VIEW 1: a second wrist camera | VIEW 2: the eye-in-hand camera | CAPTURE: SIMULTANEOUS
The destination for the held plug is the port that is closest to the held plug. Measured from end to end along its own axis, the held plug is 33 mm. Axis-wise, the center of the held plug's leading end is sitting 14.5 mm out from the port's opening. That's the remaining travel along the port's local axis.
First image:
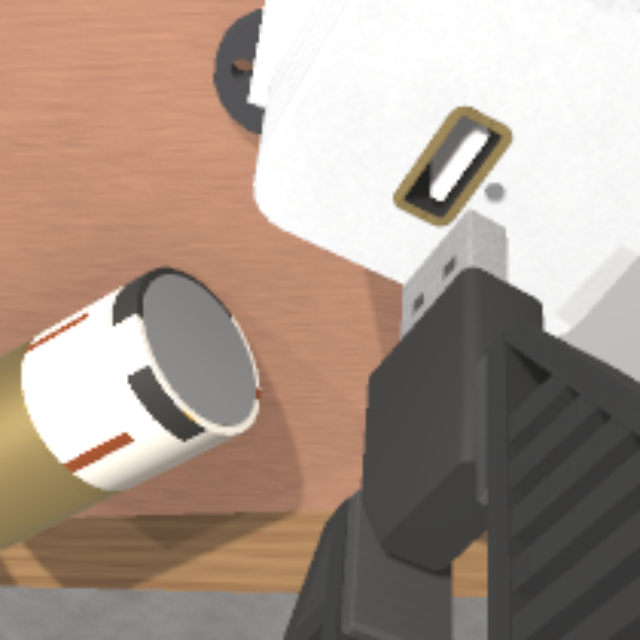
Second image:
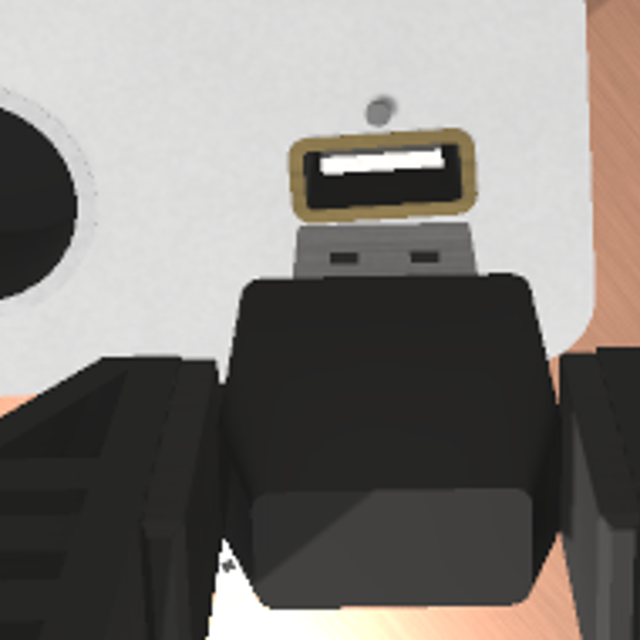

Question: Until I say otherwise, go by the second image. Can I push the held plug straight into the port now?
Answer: No. Twist the held plug 2.9° anticlockwise, as seen from its tail end. Then slide it straight in.
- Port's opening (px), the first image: [451, 168]
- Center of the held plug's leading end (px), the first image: [453, 257]
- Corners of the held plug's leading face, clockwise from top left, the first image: [469, 206], [507, 227], [439, 305], [401, 286]
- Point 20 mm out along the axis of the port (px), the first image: [452, 293]
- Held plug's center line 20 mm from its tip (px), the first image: [452, 402]
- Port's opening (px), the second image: [382, 176]
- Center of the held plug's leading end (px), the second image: [384, 252]
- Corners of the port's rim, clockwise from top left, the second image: [301, 152], [459, 141], [463, 200], [306, 210]
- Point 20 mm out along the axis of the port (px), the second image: [384, 289]
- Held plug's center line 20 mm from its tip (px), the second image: [388, 403]
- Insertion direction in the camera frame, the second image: [0.00, -0.26, 0.97]
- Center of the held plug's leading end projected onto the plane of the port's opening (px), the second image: [382, 174]
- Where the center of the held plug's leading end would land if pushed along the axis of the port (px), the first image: [453, 169]
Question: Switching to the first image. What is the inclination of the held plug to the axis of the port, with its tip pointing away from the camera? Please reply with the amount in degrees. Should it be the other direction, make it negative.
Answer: -0.1
